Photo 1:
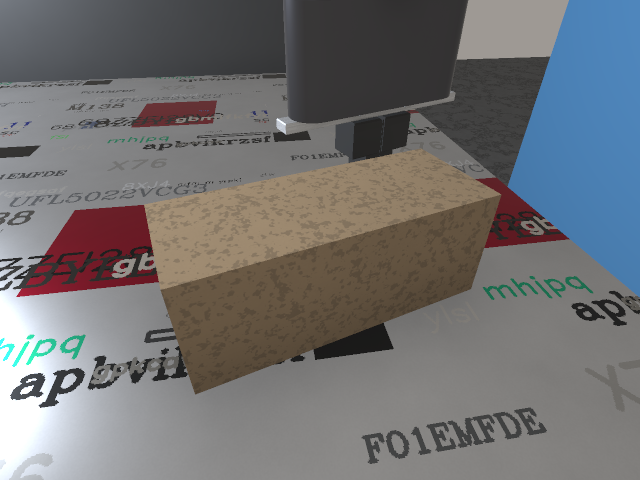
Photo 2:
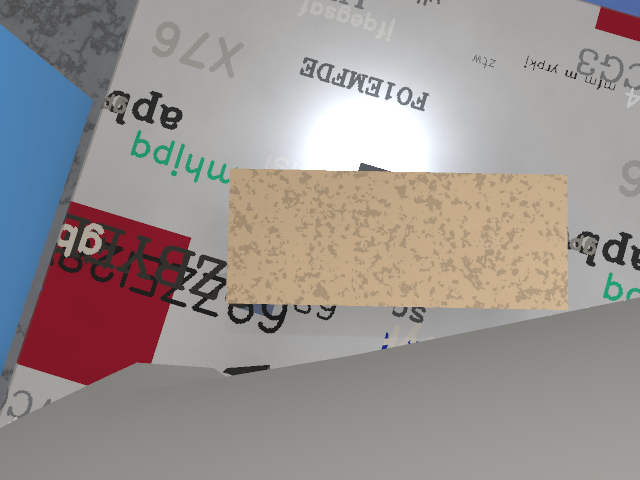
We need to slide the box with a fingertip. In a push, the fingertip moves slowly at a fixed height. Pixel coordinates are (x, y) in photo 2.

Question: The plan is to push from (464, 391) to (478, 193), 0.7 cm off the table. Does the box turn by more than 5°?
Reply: Yes
